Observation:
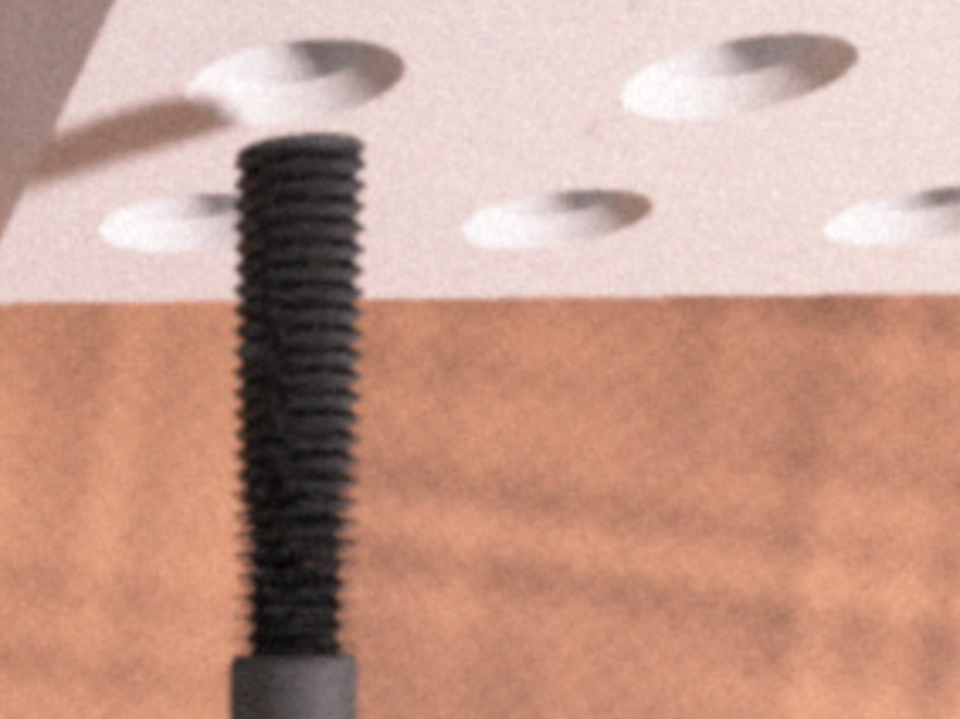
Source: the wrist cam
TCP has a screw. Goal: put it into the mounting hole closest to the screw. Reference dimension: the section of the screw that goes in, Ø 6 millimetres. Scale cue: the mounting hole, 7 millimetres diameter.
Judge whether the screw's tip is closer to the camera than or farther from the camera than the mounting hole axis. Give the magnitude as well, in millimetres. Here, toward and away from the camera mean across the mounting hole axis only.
0 mm
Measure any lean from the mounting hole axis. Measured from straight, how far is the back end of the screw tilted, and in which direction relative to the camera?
7°, away from the camera
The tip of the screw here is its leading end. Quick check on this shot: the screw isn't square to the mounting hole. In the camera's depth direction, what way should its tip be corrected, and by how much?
Away from the camera, 7°
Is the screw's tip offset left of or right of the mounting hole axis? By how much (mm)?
0 mm
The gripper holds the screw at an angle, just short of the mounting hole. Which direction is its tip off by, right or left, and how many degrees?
Right, 2 degrees
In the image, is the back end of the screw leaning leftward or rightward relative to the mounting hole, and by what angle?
Leftward, 2°
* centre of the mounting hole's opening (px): (294, 83)
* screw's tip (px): (299, 147)
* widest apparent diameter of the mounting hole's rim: 158 px
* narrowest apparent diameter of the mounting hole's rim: 57 px
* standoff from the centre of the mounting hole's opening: 3 mm
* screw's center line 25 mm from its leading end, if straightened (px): (309, 685)
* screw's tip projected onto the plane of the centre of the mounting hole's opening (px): (298, 82)
